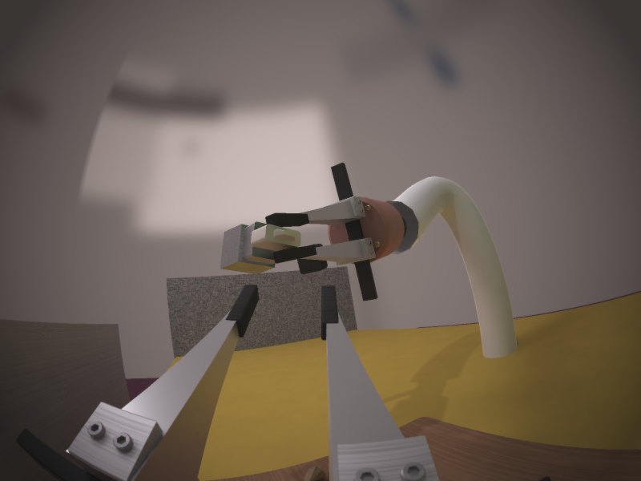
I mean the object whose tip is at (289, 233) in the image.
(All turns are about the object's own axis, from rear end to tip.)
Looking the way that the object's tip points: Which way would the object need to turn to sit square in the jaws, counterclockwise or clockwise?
Clockwise

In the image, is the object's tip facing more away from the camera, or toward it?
Toward

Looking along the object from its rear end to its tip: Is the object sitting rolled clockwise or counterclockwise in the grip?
Counterclockwise

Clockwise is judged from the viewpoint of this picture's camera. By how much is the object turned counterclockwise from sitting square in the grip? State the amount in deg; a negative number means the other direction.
-19
